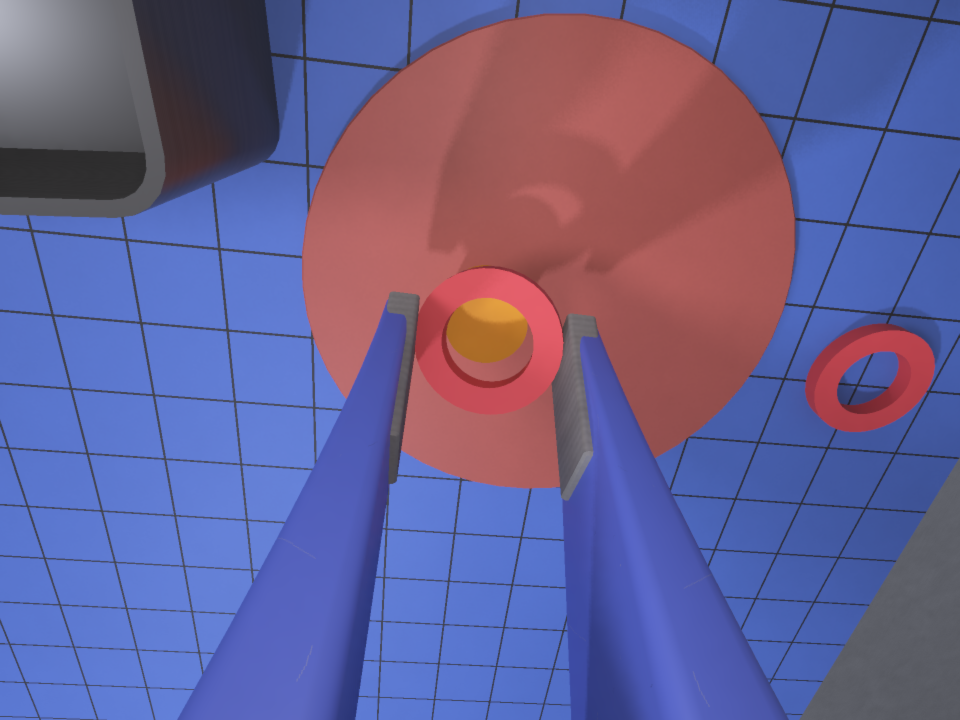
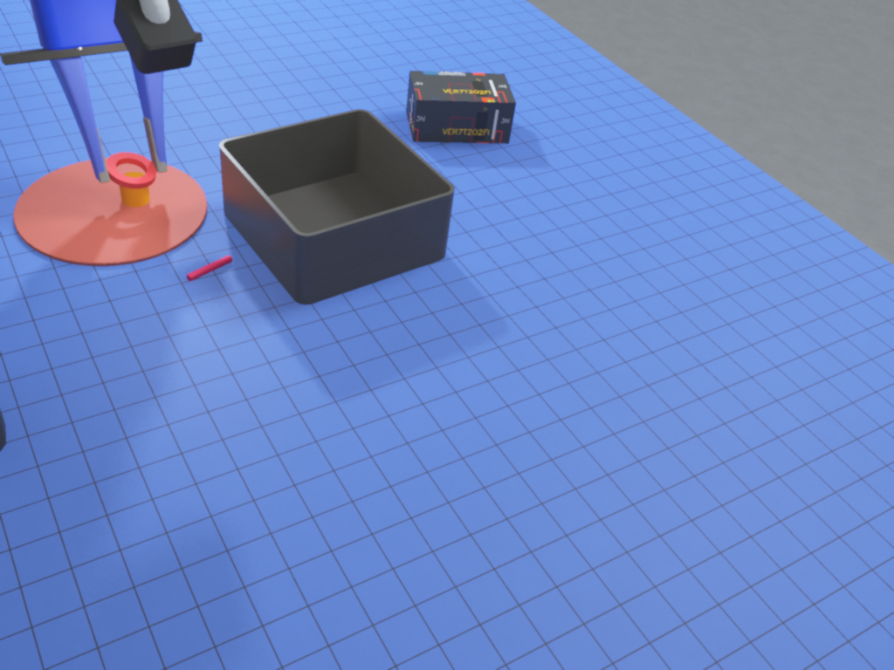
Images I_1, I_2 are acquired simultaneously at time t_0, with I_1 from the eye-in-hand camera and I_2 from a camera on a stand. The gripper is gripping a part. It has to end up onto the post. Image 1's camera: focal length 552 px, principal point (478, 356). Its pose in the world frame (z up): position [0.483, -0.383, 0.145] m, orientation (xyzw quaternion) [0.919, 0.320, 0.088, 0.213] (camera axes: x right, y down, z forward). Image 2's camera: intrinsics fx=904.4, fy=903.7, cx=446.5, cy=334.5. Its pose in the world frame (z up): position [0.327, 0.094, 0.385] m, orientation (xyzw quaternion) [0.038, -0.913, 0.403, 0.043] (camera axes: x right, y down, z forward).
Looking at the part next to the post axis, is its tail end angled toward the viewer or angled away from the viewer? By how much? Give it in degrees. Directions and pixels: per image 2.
8° toward
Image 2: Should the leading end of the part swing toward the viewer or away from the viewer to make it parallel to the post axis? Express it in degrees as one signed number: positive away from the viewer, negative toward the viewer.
-8
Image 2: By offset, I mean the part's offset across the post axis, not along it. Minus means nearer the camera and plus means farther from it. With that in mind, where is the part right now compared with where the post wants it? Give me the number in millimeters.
+0.9 mm
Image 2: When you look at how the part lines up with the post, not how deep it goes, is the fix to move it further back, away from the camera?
No
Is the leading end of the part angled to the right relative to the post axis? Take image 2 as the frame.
No
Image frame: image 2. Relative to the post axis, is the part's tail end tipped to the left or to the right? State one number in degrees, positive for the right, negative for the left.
13
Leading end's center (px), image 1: (490, 338)
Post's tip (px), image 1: (486, 326)
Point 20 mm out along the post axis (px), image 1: (490, 367)
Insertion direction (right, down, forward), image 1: [-0.03, -0.45, 0.89]
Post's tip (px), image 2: (132, 179)
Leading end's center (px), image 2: (130, 173)
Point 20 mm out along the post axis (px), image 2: (129, 153)
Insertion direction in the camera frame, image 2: [-0.11, 0.73, 0.67]
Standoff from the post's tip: 4.3 mm
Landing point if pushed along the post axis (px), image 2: (131, 178)
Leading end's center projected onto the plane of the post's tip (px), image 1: (489, 330)
